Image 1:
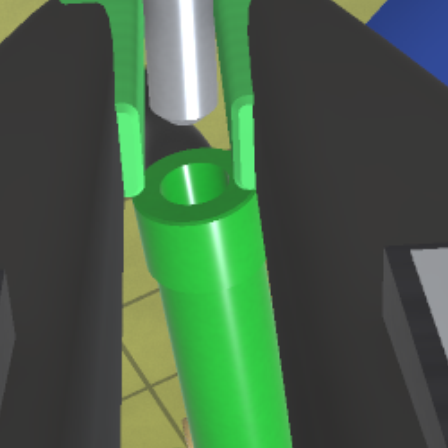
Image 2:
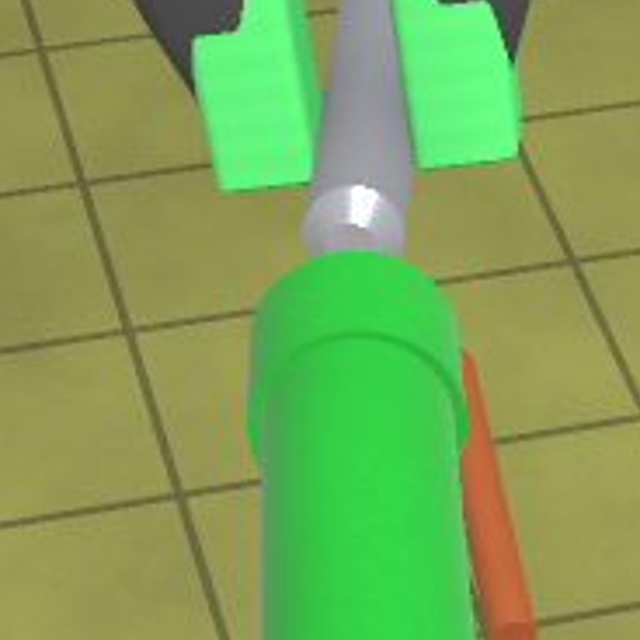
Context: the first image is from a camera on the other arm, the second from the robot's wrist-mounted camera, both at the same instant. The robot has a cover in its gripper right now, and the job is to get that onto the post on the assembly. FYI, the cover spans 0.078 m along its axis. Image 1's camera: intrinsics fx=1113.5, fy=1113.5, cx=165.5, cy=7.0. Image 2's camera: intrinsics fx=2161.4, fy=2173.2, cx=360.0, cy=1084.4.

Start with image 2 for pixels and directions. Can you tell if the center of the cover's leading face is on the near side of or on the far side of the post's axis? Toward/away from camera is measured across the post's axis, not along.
far side
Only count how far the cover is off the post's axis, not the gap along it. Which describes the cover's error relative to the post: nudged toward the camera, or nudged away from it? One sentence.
It's nudged away from the camera.
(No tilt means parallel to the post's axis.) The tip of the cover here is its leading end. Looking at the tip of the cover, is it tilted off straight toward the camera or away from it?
Away
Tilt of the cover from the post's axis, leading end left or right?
left
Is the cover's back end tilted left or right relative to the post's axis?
right
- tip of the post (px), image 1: x=184, y=115
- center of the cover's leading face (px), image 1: x=194, y=183
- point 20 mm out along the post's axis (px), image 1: x=193, y=270
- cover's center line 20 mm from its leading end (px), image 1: x=221, y=326
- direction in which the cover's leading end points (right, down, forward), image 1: [-0.17, -0.88, -0.44]
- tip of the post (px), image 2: x=351, y=248
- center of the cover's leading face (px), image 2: x=353, y=345
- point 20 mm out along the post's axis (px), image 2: x=326, y=433
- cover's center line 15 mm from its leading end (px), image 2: x=360, y=487
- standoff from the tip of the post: 0.93 cm
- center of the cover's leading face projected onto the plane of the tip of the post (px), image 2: x=363, y=263
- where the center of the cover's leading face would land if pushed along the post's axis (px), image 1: x=190, y=109
